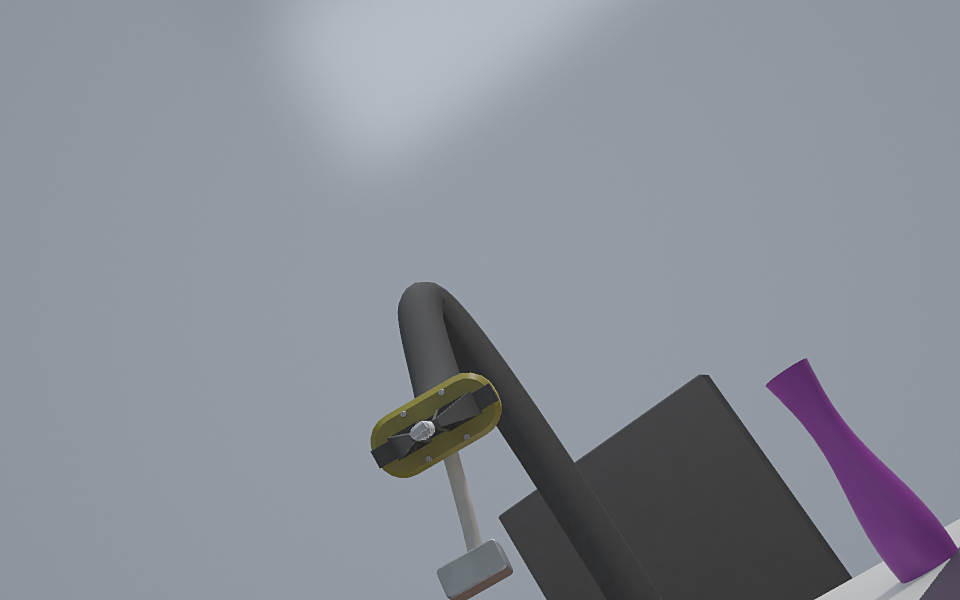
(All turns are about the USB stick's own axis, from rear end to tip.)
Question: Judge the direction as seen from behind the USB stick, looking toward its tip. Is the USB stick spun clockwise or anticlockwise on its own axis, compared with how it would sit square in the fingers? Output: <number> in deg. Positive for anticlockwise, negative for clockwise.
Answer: -9
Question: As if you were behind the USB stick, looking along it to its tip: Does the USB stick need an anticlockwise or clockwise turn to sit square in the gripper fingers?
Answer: anticlockwise
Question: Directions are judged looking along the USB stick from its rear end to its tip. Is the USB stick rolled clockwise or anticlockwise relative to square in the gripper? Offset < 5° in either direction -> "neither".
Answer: clockwise
